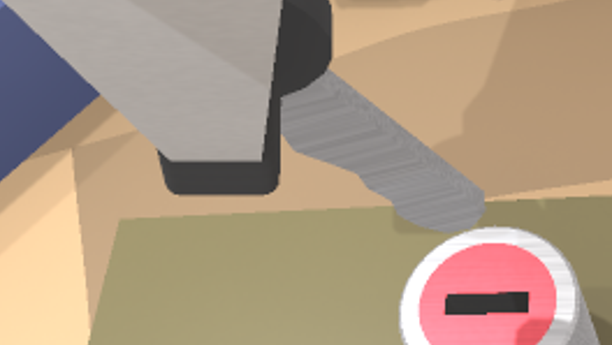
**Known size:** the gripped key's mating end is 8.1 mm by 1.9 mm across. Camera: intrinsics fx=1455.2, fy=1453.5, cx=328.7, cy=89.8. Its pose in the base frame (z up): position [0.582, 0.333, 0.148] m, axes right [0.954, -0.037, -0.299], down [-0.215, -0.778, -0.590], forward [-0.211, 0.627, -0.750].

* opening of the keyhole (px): [486, 303]
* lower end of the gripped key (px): [459, 221]
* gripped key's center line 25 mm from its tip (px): [318, 117]
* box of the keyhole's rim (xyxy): [444, 291, 529, 315]
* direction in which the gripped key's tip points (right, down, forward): [0.51, 0.40, 0.76]
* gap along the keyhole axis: 15 mm
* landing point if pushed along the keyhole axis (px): [494, 299]
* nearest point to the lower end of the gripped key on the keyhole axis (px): [451, 225]
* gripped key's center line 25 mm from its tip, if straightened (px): [386, 56]
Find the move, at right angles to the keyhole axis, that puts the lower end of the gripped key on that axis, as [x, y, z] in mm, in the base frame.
[-0.8, -0.3, 0.0]
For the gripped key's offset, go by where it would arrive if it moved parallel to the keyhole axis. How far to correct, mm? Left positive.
1 mm
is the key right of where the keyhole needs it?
yes
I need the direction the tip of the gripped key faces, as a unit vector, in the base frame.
[0.25, 0.15, -0.96]
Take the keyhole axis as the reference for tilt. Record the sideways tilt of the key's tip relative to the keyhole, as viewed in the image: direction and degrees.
Right, 16°
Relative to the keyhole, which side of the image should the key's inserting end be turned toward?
Left
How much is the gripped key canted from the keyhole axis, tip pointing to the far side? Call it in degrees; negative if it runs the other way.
5
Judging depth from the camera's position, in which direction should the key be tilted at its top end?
Away from the camera's position
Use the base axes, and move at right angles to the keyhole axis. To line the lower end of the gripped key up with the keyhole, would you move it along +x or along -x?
-x
